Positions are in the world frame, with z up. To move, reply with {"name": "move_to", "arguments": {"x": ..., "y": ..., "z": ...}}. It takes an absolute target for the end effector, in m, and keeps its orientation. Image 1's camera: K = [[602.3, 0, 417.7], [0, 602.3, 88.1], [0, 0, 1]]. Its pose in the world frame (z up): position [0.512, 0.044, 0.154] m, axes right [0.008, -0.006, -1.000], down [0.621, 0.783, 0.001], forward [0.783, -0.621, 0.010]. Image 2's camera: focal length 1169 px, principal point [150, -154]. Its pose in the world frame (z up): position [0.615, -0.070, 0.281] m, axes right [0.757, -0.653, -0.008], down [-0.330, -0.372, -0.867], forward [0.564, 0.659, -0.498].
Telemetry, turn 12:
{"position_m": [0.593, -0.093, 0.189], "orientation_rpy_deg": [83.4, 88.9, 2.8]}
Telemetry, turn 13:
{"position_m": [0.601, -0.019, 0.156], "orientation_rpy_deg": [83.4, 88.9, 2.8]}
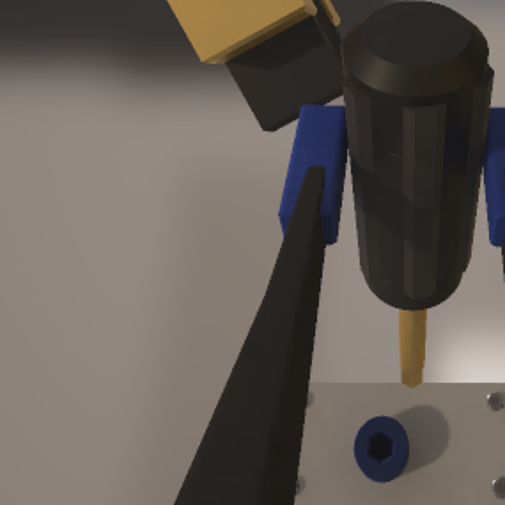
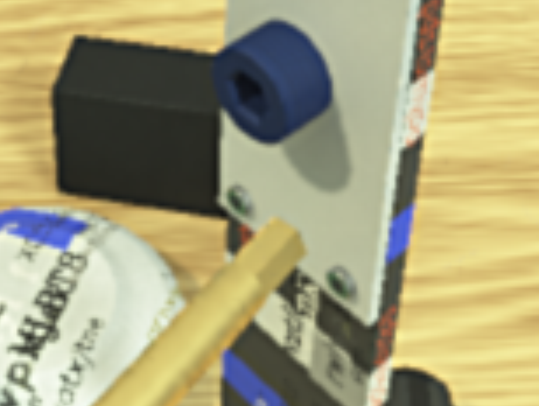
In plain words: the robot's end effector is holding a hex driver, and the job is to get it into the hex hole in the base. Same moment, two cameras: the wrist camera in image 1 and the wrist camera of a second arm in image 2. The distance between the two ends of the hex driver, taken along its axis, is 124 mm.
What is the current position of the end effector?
[0.601, -0.019, 0.156]
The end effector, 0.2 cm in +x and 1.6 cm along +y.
{"name": "move_to", "arguments": {"x": 0.603, "y": -0.003, "z": 0.156}}
